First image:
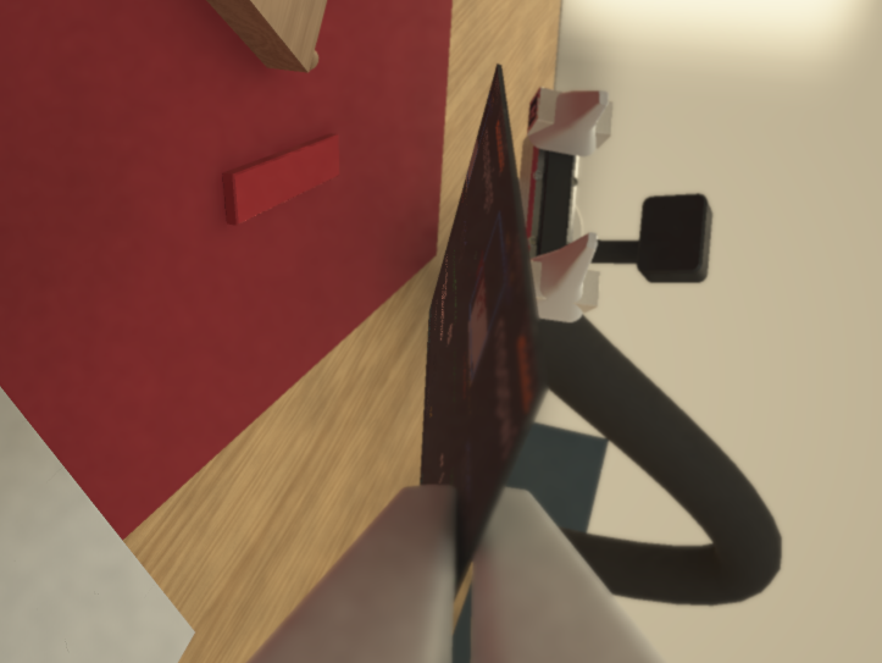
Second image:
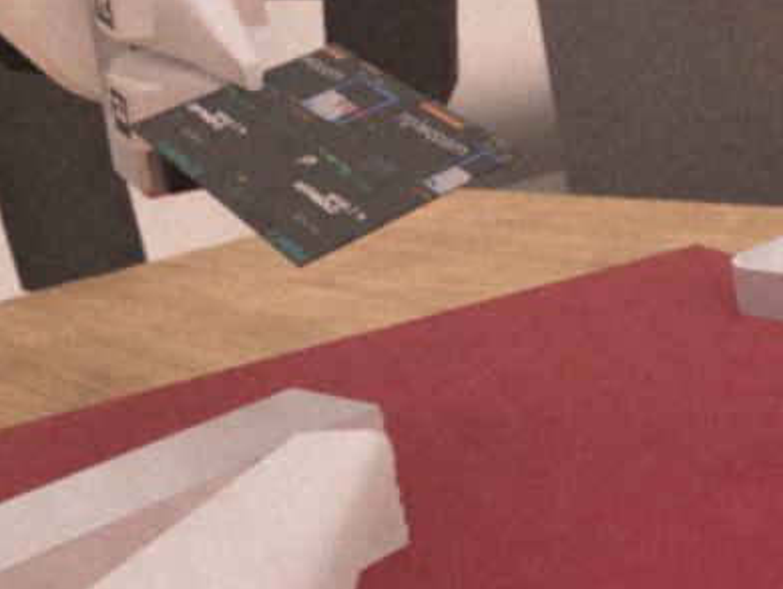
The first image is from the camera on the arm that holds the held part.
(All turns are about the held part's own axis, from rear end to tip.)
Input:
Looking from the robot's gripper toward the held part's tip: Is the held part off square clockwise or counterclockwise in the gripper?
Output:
Clockwise

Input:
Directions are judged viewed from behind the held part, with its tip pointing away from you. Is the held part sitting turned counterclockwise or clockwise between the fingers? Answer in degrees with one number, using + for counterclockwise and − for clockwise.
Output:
-14

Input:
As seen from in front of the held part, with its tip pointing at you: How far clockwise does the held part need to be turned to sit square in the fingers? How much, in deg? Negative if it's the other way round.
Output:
14
